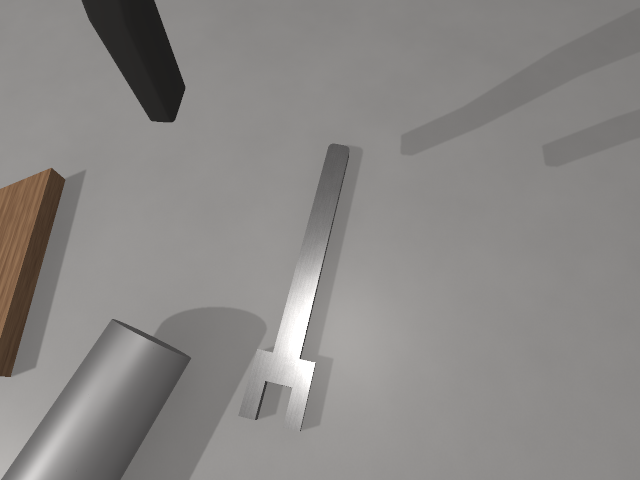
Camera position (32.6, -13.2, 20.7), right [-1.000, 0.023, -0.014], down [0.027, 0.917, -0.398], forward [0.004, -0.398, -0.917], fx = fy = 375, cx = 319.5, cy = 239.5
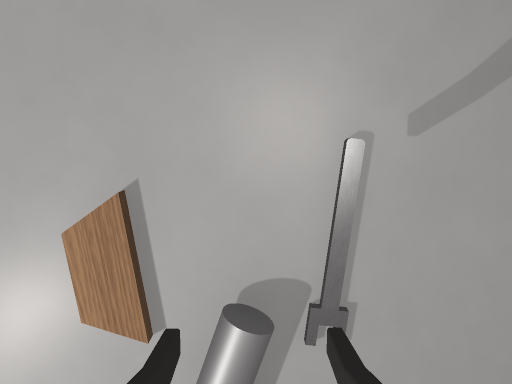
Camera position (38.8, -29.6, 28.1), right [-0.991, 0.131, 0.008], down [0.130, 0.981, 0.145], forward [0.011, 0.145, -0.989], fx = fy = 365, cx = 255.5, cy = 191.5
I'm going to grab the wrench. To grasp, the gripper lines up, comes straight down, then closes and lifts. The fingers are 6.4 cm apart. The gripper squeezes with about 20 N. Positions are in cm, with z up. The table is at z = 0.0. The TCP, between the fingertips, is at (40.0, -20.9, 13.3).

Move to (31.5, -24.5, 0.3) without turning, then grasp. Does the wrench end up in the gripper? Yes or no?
Yes

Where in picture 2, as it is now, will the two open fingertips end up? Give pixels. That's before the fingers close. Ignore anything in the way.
(314, 192) and (397, 191)

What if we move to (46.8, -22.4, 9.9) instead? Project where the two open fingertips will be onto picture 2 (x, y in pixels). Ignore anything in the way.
(58, 295) and (181, 295)

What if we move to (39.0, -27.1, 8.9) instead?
(196, 186) and (316, 185)

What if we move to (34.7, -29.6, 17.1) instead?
(283, 120) and (499, 120)

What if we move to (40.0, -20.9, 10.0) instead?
(192, 307) and (314, 306)

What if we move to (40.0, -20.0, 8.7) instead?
(198, 311) and (312, 310)

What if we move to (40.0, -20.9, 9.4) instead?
(194, 301) and (312, 300)

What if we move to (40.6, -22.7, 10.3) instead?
(174, 279) and (299, 278)
